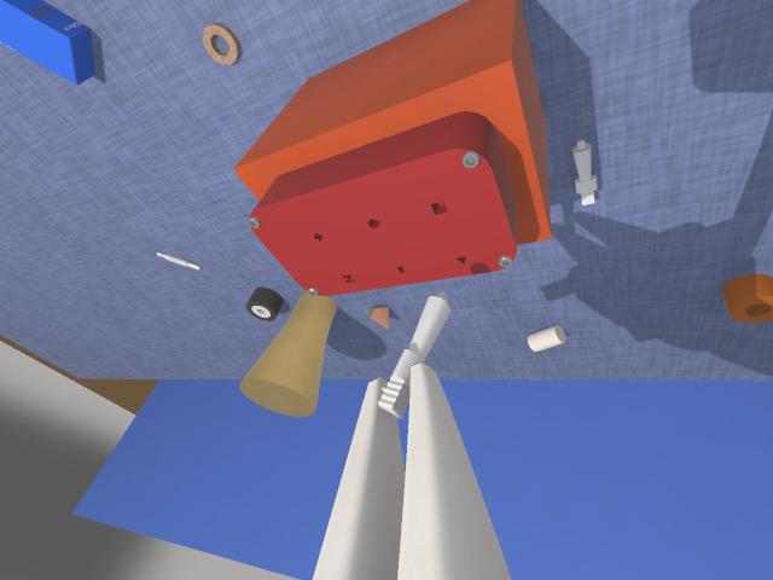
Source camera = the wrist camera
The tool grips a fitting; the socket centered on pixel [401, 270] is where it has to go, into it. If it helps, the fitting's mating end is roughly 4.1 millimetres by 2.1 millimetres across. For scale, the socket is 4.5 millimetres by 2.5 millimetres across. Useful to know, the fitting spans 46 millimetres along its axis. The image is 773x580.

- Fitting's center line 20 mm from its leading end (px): [422, 340]
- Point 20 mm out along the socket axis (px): [391, 303]
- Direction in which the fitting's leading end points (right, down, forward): [0.43, -0.77, 0.46]
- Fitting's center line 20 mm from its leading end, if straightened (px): [436, 340]
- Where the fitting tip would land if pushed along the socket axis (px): [453, 244]
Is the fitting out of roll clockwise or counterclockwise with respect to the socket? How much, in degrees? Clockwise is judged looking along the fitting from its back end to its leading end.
Unclear from this view: probably between 11° clockwise and 36° counterclockwise. I'd look again from closer, or from another side.
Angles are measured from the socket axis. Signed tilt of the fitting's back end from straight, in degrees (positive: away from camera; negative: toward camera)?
+9°
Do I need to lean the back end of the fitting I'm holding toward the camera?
Yes.
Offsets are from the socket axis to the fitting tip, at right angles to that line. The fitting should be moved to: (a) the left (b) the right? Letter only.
a
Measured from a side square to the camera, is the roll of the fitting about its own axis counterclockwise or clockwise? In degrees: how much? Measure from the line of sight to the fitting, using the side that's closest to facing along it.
Unclear from this view: somewhere between 6° counterclockwise and 53° counterclockwise. I'd look again from closer, or from another side.
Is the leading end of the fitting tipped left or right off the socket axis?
Right
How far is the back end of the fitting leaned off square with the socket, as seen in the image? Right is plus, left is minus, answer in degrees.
-12°
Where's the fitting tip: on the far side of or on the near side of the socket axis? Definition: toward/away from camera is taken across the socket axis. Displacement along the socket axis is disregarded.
Near side
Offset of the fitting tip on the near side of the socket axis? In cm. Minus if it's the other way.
+2.22
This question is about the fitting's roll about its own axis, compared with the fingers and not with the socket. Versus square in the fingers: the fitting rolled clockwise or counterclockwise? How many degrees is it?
Hard to tell from this view: probably between 41° clockwise and 6° counterclockwise. I'd look again from closer, or from another side.
